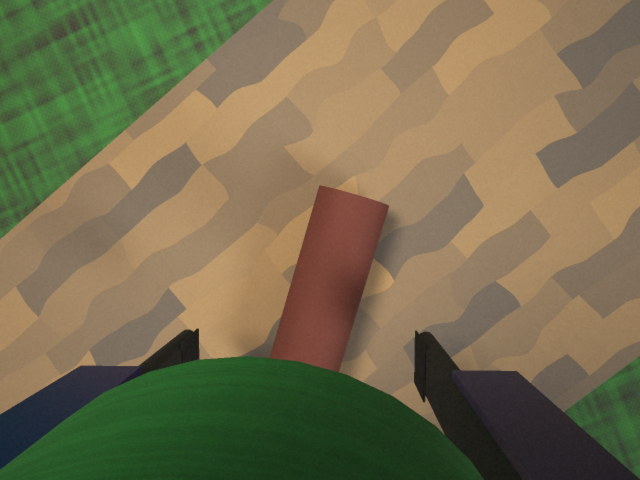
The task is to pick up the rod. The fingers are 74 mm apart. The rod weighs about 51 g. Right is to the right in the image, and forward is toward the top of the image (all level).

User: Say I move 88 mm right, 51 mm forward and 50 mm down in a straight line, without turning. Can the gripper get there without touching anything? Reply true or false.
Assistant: false
